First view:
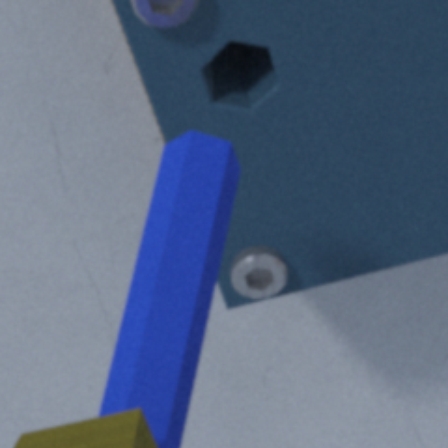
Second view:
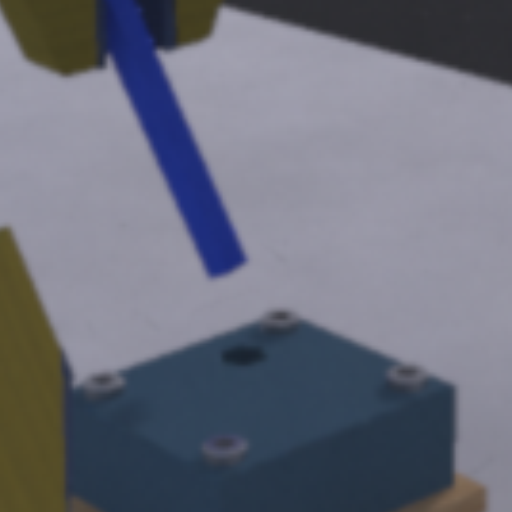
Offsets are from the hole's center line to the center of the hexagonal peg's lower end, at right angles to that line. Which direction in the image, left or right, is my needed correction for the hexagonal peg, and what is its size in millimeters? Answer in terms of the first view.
Right, 4.3 mm
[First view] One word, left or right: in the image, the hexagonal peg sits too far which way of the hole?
left
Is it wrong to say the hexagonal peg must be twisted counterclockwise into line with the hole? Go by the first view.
No
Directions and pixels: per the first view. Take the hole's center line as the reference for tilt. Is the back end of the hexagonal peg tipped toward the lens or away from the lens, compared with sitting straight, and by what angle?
Away from the lens, 18°
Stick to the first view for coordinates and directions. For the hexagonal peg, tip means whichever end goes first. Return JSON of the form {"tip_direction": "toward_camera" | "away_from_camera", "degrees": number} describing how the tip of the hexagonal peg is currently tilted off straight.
{"tip_direction": "toward_camera", "degrees": 18}
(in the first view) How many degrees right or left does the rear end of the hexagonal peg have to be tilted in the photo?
13° right.
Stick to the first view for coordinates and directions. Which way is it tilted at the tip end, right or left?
right
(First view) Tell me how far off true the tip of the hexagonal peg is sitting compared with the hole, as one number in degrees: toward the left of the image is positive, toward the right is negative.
-13°
